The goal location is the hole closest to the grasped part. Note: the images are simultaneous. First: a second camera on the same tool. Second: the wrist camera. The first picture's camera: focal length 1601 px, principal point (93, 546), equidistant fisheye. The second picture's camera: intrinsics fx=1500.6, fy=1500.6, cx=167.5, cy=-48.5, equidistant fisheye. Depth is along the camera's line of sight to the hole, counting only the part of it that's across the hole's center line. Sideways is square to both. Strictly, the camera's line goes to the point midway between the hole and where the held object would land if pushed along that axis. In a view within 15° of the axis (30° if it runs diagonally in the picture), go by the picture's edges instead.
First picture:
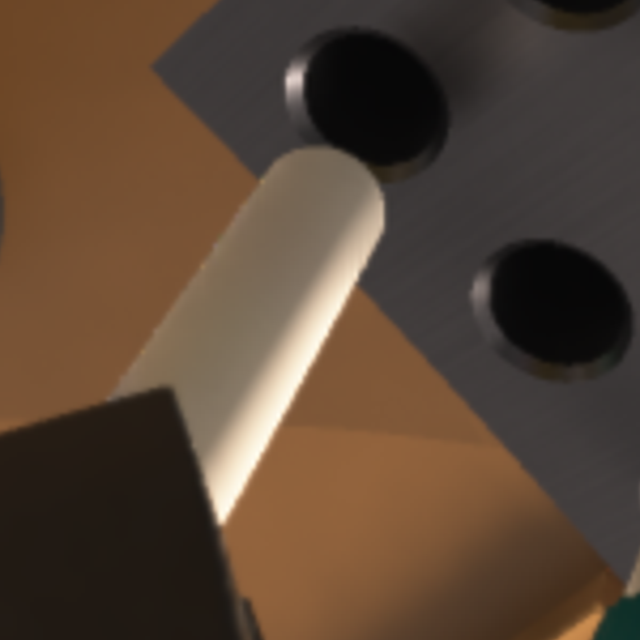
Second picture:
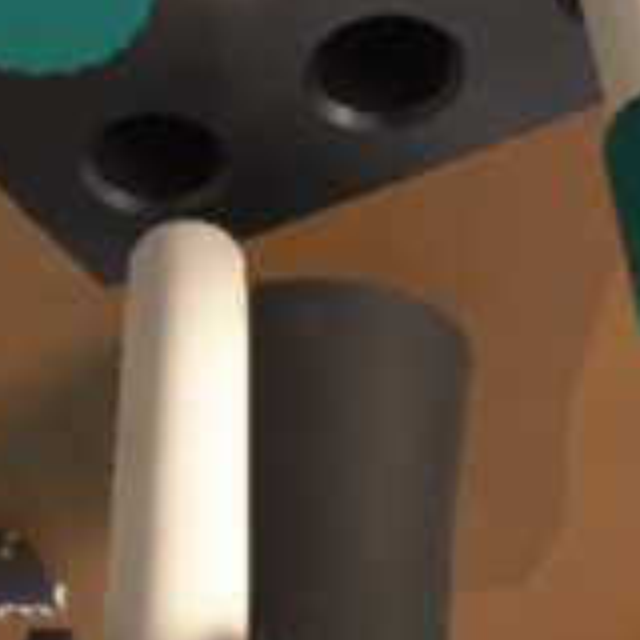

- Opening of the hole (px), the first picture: (366, 106)
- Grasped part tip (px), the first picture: (327, 198)
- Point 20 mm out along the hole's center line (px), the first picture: (246, 253)
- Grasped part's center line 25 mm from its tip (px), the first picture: (188, 422)
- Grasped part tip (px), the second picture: (187, 256)
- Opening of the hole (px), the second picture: (156, 166)
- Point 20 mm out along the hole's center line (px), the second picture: (146, 387)
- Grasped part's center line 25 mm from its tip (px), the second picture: (177, 551)
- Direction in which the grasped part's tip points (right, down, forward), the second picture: [0.03, -0.58, 0.82]
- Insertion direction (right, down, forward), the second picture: [0.03, -0.65, 0.76]
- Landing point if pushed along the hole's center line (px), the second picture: (189, 168)
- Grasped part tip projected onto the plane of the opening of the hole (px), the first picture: (372, 139)

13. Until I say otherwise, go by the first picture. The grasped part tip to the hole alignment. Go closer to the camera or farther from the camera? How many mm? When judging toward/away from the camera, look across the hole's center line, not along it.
Closer, 2 mm

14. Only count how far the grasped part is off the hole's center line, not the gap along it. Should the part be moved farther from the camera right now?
No

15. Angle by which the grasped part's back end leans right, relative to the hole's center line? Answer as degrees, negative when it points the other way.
3

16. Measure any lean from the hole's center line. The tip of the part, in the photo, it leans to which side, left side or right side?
left

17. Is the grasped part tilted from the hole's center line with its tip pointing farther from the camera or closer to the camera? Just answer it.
Farther

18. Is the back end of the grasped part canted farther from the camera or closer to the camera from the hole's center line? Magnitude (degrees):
Closer, 4°
